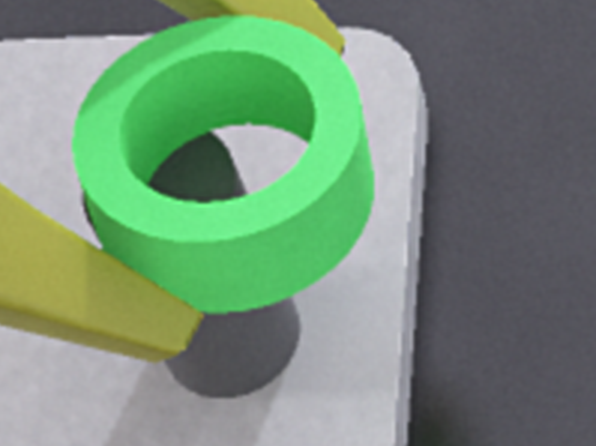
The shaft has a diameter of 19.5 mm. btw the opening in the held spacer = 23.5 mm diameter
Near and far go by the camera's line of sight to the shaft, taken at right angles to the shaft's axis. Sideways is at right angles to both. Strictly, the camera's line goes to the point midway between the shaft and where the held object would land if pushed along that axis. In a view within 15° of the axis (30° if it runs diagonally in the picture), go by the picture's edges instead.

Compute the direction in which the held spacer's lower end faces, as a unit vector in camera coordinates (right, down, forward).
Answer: [-0.03, 0.67, 0.74]
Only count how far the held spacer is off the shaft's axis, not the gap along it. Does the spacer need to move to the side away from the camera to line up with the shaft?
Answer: Yes
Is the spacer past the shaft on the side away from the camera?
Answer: No
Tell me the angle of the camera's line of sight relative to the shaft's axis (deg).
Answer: 32.4
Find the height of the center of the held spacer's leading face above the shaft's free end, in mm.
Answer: 3.5
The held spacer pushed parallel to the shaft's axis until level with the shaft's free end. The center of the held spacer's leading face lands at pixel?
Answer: (242, 211)
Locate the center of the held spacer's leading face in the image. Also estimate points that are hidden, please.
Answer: (236, 198)
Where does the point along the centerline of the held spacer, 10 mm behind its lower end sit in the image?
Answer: (224, 150)
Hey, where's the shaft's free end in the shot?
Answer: (159, 185)
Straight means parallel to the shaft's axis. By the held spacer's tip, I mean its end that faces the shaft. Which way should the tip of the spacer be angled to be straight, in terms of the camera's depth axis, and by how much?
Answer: Away from the camera, 5.7°
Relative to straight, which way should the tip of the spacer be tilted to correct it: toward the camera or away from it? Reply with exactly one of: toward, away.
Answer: away
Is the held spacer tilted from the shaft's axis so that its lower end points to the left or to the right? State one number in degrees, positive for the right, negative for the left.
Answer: -5.7
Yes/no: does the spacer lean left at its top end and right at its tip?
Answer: no
